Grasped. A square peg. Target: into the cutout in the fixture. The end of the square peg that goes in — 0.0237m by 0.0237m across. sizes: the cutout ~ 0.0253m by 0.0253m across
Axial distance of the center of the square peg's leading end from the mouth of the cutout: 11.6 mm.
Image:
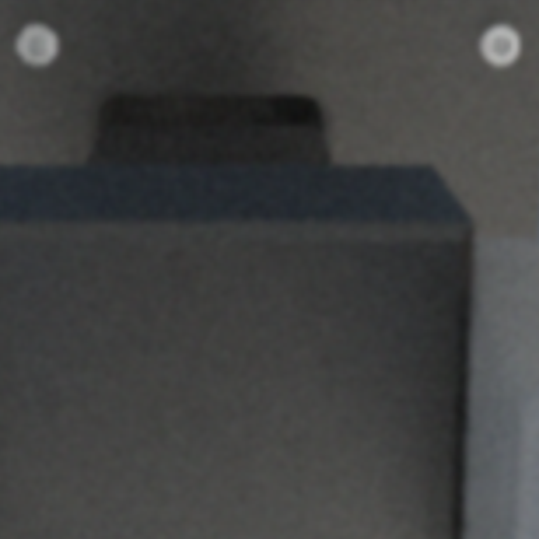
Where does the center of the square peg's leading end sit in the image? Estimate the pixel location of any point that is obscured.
[209, 234]
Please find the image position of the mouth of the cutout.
[210, 207]
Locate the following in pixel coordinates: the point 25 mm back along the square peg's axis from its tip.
[210, 288]
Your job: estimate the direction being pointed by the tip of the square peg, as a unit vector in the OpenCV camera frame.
[0.00, -0.23, 0.97]
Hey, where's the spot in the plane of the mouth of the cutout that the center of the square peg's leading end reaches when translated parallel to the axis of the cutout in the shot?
[209, 213]
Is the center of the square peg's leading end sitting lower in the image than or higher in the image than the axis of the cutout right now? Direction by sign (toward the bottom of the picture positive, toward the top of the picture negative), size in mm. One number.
0.6
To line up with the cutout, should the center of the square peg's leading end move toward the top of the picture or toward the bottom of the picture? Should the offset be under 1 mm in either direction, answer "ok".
ok
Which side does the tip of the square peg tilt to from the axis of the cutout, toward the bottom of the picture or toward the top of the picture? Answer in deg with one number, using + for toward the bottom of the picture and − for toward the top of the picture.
0
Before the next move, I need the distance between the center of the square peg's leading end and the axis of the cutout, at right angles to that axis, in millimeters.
0.6
